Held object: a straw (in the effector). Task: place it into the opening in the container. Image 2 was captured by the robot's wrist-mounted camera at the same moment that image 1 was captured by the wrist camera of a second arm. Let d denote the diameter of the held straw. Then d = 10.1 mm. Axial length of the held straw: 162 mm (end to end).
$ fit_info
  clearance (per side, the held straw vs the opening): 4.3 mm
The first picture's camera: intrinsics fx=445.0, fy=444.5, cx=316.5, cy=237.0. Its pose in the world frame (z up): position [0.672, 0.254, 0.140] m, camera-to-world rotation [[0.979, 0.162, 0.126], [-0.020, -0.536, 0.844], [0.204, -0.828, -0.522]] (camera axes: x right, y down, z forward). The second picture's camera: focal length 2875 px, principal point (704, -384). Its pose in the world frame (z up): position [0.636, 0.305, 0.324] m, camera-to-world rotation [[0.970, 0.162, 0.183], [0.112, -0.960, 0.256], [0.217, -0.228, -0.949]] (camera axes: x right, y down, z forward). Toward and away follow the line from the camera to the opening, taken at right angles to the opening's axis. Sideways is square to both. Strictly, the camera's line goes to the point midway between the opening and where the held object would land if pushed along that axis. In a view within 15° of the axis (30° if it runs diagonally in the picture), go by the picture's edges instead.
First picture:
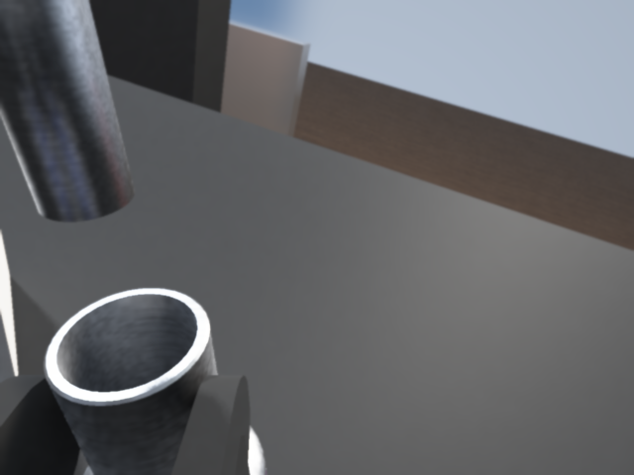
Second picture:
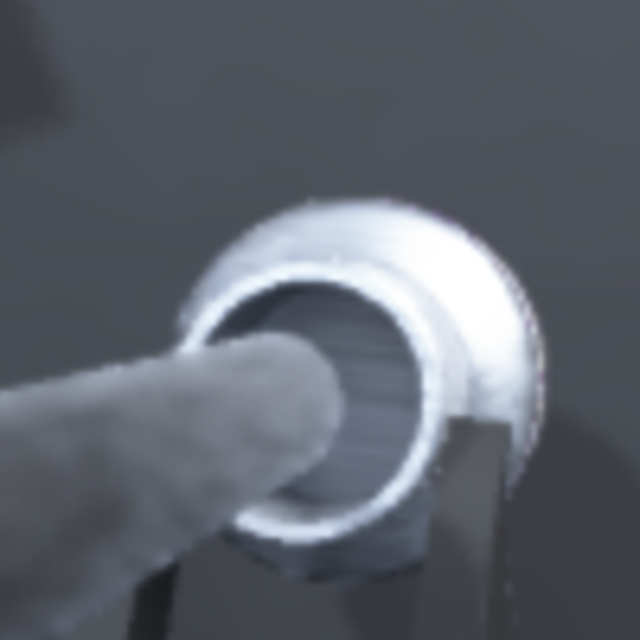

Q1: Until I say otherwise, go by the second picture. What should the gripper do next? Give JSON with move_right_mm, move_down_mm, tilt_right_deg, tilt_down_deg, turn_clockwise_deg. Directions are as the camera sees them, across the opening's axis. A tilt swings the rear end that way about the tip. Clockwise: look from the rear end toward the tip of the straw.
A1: {"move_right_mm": 0.0, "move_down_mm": 0.2, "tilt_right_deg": 0, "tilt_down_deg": -1, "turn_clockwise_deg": 0}
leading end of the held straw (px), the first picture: (87, 198)
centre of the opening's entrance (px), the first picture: (130, 337)
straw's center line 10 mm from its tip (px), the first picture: (60, 111)
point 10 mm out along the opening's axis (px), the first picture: (112, 281)
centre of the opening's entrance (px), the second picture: (304, 400)
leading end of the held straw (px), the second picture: (270, 406)
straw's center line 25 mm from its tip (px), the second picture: (222, 427)
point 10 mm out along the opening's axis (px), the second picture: (289, 404)
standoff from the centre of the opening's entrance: 22.0 mm
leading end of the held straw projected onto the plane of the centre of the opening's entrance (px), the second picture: (304, 397)
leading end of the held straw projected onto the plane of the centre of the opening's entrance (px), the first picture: (130, 335)
